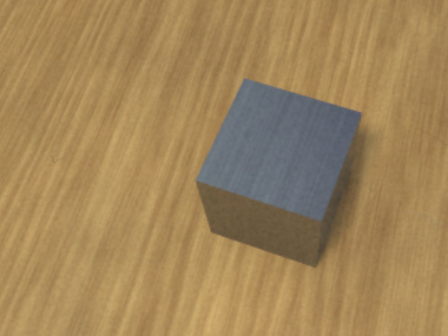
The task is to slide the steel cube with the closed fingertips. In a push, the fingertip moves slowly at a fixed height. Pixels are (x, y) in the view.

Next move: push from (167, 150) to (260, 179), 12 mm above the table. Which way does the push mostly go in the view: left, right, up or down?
right

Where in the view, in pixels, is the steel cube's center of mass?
(281, 176)

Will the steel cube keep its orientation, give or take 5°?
Yes
